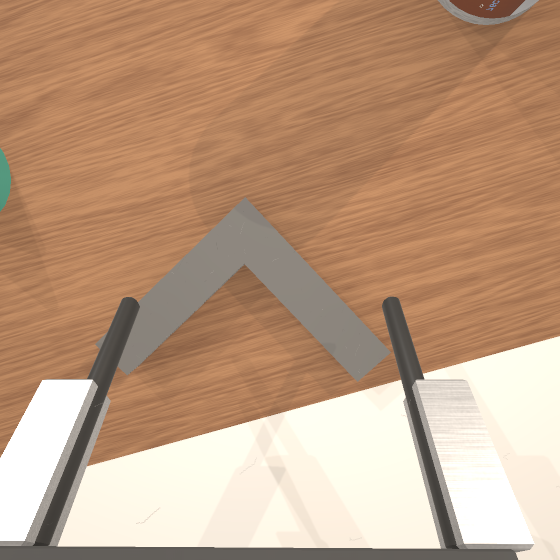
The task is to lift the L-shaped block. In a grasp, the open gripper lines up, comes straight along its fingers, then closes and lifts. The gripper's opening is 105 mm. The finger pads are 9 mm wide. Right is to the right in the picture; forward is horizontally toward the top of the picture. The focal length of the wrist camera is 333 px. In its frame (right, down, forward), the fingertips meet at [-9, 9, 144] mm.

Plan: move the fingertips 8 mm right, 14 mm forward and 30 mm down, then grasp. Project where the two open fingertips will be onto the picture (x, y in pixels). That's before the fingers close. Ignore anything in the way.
[178, 264] and [380, 264]

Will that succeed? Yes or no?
No
